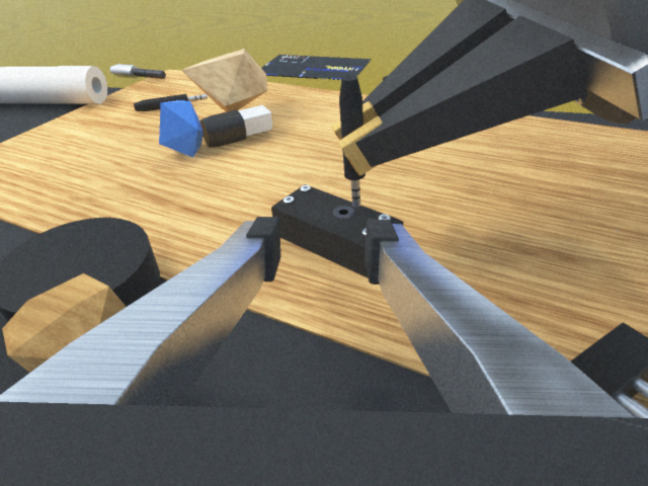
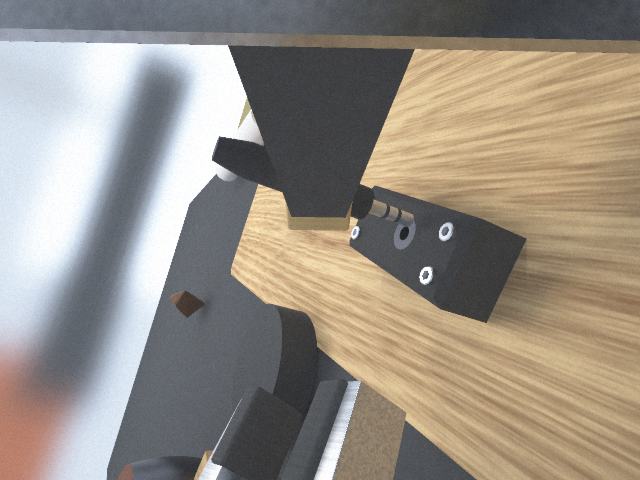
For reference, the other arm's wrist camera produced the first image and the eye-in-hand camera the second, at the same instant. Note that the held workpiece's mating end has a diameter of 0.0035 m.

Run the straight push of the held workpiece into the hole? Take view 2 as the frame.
No. Shift the held workpiece 3.6 mm down in the image and 4.0 mm away from the camera. Then push it straight in.
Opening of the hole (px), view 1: x=343, y=212
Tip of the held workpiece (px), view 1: x=356, y=205
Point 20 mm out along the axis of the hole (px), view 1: x=342, y=168
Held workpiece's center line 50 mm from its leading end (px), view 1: x=349, y=81
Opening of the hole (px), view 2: x=404, y=233
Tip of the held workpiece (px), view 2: x=410, y=220
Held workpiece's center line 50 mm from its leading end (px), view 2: x=219, y=149
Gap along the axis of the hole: 2.4 mm
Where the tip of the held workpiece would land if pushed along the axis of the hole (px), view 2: x=418, y=223
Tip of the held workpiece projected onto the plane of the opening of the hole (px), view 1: x=356, y=210
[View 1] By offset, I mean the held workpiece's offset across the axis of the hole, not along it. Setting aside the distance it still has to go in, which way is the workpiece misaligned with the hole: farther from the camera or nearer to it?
Farther
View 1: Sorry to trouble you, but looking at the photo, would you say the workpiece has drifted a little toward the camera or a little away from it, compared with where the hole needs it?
away
